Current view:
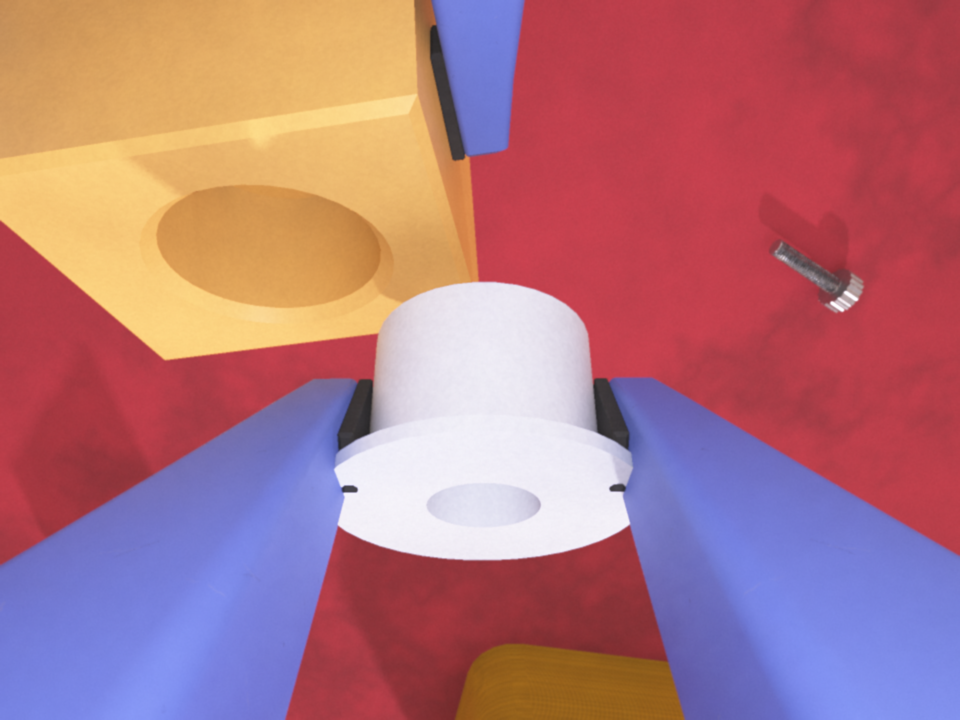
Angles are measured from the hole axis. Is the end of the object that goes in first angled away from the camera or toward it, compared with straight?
away
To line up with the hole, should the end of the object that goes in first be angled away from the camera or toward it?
toward
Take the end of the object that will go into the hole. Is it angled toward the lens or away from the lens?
Away from the lens
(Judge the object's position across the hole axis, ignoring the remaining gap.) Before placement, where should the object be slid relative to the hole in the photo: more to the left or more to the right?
It should be slid more to the left.
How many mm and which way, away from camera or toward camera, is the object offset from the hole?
2.5 mm away from the camera.
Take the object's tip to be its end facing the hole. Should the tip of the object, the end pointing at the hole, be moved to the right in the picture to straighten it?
No
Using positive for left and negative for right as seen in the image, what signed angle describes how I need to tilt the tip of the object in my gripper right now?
4°
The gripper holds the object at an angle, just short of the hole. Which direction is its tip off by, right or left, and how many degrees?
Right, 4 degrees
